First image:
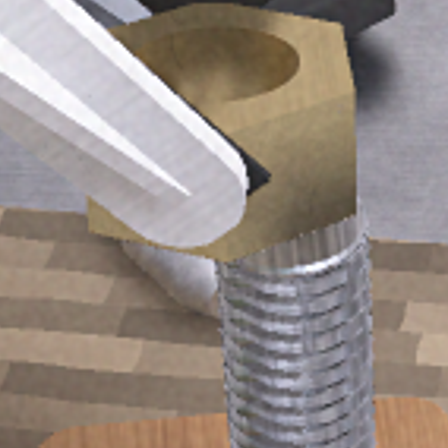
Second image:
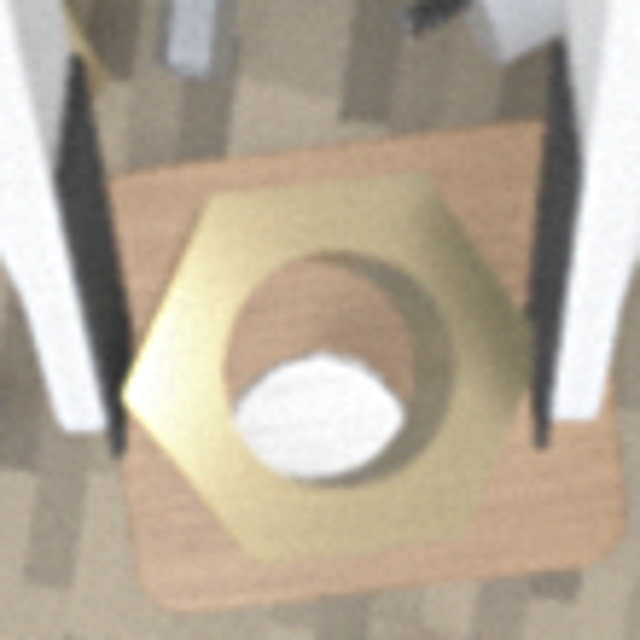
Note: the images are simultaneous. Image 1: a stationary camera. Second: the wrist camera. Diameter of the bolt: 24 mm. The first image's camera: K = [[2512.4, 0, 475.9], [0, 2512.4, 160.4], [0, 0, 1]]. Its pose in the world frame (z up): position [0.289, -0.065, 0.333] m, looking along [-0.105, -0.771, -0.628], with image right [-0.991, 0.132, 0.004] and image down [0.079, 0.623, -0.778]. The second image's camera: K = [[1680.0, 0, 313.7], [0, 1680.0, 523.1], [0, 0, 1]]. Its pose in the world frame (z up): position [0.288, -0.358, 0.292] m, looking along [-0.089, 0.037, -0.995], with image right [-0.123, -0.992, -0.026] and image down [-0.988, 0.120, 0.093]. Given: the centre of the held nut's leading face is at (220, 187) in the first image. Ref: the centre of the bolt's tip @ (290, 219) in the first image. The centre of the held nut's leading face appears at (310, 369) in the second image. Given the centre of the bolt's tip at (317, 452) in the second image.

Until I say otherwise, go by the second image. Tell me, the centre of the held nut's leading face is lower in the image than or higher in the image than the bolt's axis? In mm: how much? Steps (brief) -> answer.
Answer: Leading end at (310, 369), bolt at (317, 452)
Gap along the axis ≈ 6.8 mm
Pushed straight on, it lands at (311, 369)
Its miss has a component of 83.3 px up in the image
Scale that way ≈ 8.35 px/mm
Offset = 83.3 / 8.35 = 10.0 mm
Answer: higher, 10.0 mm

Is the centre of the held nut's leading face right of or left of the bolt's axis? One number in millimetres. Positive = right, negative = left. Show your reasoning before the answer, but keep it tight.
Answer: Leading end at (310, 369), bolt at (317, 452)
Gap along the axis ≈ 6.8 mm
Pushed straight on, it lands at (311, 369)
Its miss has a component of 6.1 px left
Scale that way ≈ 8.34 px/mm
Offset = 6.1 / 8.34 = 0.7 mm
Answer: -0.7

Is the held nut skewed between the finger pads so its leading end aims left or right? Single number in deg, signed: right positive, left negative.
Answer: -11

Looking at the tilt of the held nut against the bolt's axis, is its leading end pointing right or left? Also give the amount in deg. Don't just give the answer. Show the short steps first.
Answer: Leading end at (310, 369)
20 mm back along its center line: (339, 370)
If it were straight, that would be at (304, 369)
The difference has a component of 35.1 px right
At about 9.63 px/mm, that's 35.1 / 9.63 = 3.6 mm
Its back end leans asin(3.6 / 20) = 10° that way, so its leading end points left
Answer: left, 10 deg
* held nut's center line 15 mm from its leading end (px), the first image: (216, 97)
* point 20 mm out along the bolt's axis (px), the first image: (284, 113)
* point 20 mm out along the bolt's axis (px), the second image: (313, 462)
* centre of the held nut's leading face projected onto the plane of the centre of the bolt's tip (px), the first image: (223, 222)

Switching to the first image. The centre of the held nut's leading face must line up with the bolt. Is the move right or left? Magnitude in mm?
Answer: right, 10.0 mm

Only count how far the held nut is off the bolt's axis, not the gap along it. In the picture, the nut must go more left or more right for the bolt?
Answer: More right
